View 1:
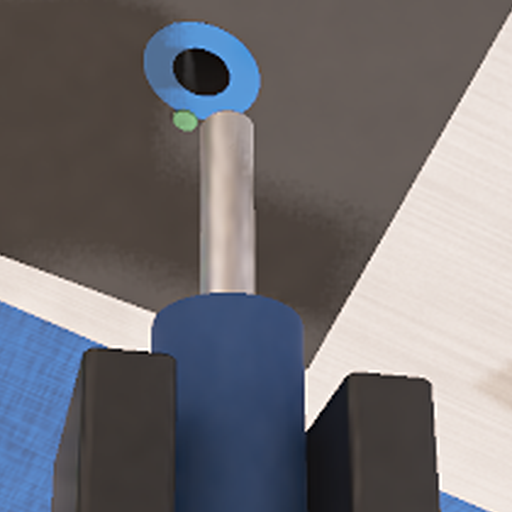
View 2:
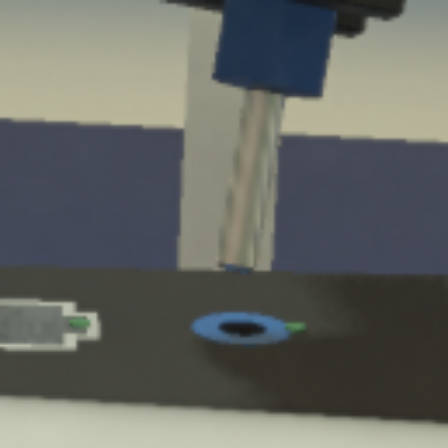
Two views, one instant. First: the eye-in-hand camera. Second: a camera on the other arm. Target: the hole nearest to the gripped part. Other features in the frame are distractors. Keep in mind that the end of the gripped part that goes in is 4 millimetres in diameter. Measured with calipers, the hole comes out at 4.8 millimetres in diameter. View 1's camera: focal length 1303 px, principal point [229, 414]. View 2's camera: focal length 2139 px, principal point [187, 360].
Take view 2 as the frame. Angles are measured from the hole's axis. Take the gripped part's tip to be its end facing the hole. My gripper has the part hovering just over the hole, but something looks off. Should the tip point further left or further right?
Further right.
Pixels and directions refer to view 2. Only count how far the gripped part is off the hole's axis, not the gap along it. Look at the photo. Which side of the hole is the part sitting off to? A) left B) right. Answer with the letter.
A
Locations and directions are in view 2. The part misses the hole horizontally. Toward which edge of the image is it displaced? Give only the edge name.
left
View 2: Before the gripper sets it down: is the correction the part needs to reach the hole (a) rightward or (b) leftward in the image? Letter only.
a
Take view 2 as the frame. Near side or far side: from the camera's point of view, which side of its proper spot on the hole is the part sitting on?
Far side
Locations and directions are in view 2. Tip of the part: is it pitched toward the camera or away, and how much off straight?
Toward, 18°
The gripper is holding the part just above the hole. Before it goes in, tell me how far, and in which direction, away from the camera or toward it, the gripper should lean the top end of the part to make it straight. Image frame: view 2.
18 degrees, toward the camera
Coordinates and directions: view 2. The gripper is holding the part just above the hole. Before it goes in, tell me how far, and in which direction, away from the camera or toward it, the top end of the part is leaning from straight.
18 degrees, away from the camera
